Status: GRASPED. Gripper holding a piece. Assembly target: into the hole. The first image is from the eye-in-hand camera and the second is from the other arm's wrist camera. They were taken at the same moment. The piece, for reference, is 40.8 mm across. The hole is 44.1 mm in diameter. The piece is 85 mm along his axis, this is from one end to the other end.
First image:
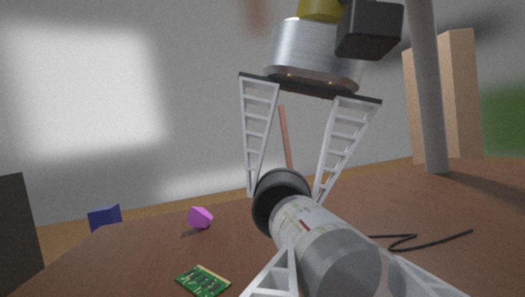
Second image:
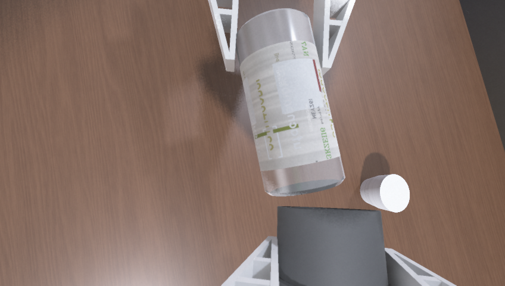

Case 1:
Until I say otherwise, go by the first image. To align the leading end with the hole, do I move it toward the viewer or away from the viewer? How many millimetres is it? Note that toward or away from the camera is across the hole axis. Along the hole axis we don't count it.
toward, 2.7 mm
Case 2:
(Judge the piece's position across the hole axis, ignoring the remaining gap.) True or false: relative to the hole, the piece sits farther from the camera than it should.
True
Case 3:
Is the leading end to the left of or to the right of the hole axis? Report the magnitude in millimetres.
right, 10.0 mm
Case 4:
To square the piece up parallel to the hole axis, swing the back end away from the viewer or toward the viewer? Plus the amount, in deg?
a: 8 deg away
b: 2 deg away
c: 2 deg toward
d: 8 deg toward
a
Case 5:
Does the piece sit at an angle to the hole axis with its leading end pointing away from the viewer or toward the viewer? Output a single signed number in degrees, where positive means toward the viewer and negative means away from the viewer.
-8
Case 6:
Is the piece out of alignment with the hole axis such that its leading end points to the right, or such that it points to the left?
left
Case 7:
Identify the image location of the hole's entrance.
[282, 212]
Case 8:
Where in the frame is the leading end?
[295, 222]
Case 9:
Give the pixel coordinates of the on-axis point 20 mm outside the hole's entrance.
[281, 225]
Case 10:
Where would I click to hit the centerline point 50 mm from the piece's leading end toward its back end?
[324, 254]
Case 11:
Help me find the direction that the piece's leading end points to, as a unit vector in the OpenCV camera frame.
[-0.15, -0.03, 0.99]
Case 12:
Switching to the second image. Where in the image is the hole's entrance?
[325, 208]
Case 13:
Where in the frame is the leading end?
[304, 187]
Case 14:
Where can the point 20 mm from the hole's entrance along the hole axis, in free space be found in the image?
[324, 168]
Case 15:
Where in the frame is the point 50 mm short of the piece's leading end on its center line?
[284, 93]
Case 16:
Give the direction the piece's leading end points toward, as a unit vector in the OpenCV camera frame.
[0.20, 0.98, -0.07]
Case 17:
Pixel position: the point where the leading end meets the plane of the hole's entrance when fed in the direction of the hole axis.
[304, 207]
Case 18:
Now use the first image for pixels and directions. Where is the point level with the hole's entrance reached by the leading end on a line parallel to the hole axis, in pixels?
[295, 215]
